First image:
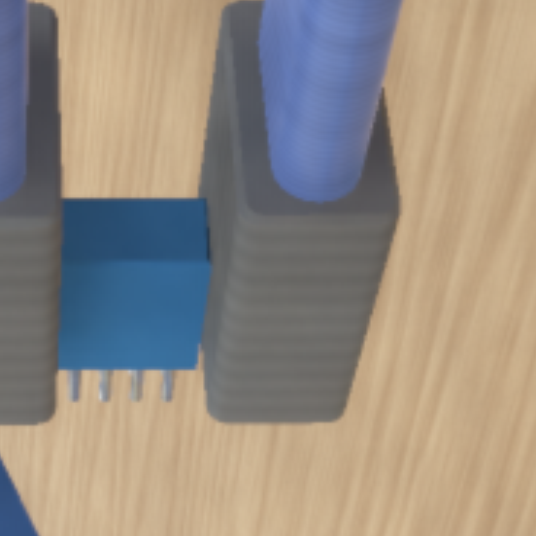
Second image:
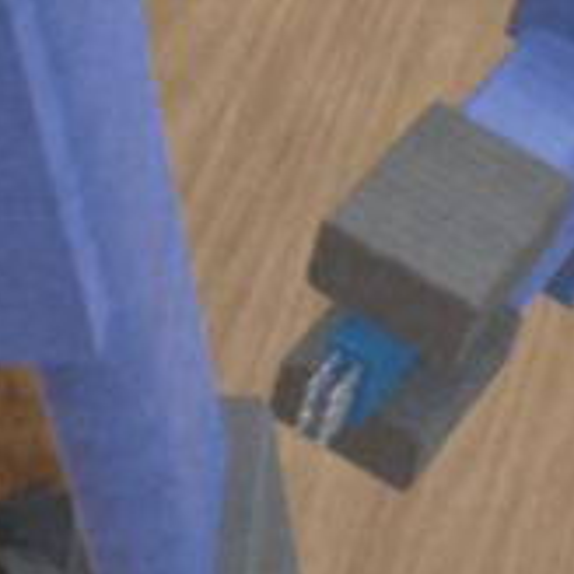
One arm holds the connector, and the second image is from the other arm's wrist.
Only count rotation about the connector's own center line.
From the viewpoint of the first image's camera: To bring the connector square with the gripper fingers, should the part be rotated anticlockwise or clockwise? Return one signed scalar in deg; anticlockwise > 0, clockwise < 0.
1
